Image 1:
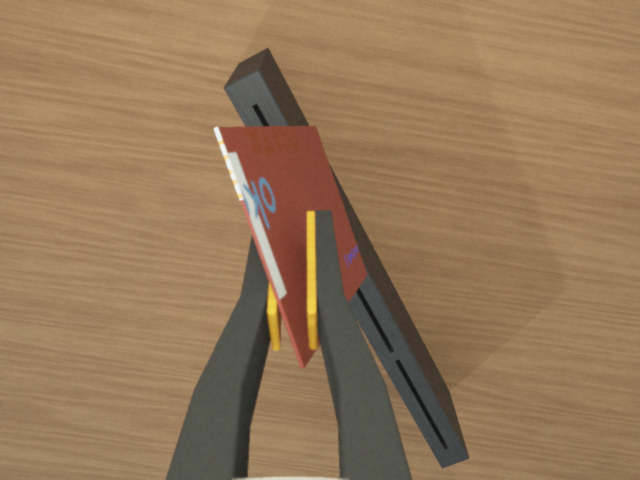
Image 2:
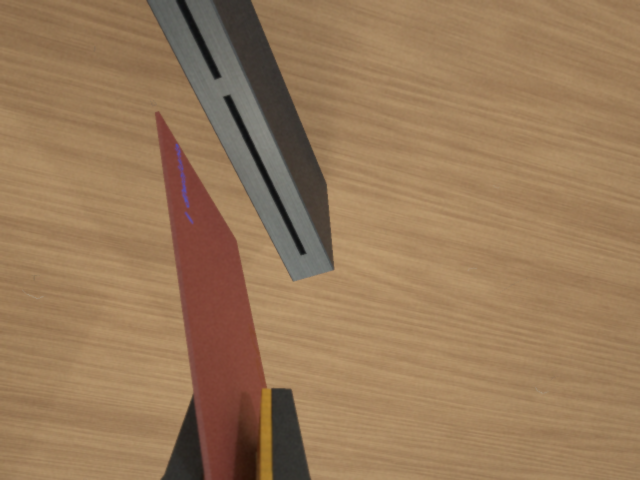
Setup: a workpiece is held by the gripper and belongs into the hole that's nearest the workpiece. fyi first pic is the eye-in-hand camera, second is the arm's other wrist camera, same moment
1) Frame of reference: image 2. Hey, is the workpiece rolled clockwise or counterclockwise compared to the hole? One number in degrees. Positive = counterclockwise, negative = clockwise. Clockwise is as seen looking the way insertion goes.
-5
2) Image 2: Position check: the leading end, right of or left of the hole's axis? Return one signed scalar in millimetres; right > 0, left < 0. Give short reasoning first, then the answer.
Leading end at [201, 185], hole at [269, 183]
Gap along the axis ≈ 12.1 mm
Pushed straight in, it lands at [206, 158]
Its miss has a component of 64.7 px left
Scale that way ≈ 3.79 px/mm
Offset = 64.7 / 3.79 = 17.1 mm
=> -17.1
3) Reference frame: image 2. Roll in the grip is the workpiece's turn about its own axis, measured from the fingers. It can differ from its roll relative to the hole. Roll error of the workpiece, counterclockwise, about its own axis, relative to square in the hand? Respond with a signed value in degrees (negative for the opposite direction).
19
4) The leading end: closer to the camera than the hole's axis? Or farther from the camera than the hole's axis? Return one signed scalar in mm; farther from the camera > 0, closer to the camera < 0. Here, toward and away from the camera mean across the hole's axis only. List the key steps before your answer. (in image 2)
Image 2: leading end at [201, 185], hole at [269, 183]
Image 1: leading end at [340, 201], hole at [292, 173]
Let g be the gap along the axis, d the offset away from image 2's camera, and s the offset to the right in image 2
s ≈ -17.1 mm
In image 2 it looks 1.2 mm out along the axis: 0.57 g + 0.82 d + 0.07 s = 1.2
In image 1 it looks 7.9 mm out along the axis: 0.34 g - 0.94 d + 0.07 s = 7.9
Solving: g = 11.9 mm, d = -5.4 mm
=> -5.4
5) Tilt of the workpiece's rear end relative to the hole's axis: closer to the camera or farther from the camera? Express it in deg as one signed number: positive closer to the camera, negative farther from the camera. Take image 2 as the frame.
-15
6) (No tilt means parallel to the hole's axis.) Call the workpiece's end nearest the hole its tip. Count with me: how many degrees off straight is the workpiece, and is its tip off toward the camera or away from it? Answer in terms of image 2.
15 degrees, toward the camera.
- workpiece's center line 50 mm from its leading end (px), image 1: [303, 224]
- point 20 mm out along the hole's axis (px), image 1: [290, 193]
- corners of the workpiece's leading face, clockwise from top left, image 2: [157, 116], [161, 114], [234, 236], [231, 237]
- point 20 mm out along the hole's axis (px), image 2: [267, 229]
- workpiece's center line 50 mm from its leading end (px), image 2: [235, 372]
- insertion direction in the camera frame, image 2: [-0.04, -0.64, 0.77]
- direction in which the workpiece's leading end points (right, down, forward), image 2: [-0.24, -0.81, 0.53]
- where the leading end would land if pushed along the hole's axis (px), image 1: [339, 188]
